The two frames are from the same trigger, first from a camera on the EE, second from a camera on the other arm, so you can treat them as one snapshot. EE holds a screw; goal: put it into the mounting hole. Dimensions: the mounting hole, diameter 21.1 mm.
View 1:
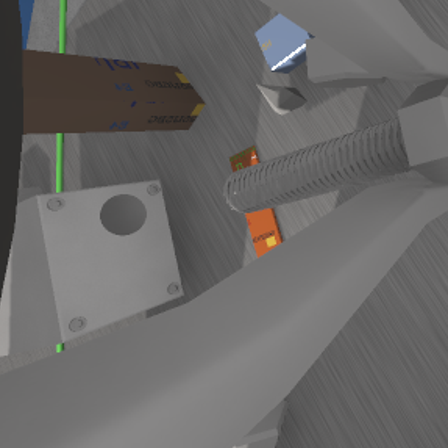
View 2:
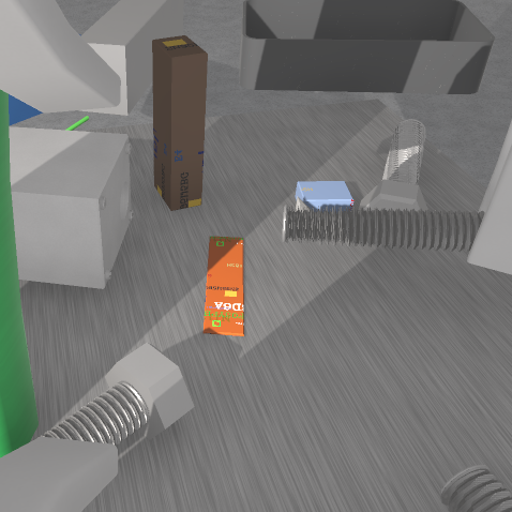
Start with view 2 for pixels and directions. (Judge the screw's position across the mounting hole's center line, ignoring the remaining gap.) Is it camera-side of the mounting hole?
Yes.

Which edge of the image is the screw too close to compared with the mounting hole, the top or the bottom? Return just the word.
bottom

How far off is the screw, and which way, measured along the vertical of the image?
4 mm toward the bottom

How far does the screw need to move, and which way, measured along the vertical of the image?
4 mm toward the top

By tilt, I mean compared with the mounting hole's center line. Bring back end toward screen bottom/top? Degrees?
Toward screen bottom, 2.7°

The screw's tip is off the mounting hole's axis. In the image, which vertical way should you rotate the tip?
Up

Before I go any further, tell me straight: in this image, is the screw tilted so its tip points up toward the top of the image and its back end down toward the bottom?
No

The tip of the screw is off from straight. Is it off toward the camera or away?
away

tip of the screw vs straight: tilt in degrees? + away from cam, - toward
+4.4°
